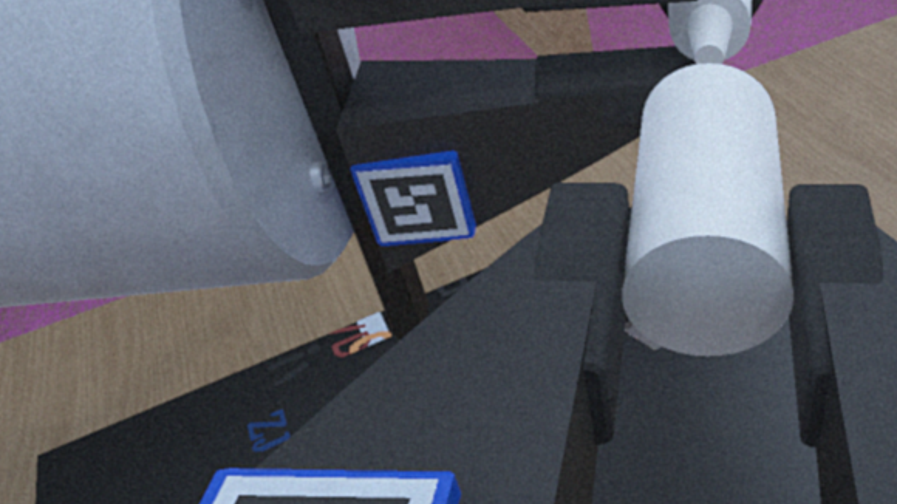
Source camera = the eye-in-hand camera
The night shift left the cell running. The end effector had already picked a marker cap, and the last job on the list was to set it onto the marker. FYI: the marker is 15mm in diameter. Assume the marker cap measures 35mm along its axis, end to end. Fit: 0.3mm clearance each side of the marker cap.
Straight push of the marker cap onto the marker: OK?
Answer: Yes. It's lined up and straight, so push it straight on.
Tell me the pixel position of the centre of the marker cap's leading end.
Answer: (708, 122)
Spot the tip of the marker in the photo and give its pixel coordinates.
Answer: (709, 58)
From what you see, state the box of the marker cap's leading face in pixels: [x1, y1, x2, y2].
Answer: [643, 63, 774, 175]
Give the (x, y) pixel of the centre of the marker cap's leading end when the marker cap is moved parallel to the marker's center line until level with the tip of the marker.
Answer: (709, 58)
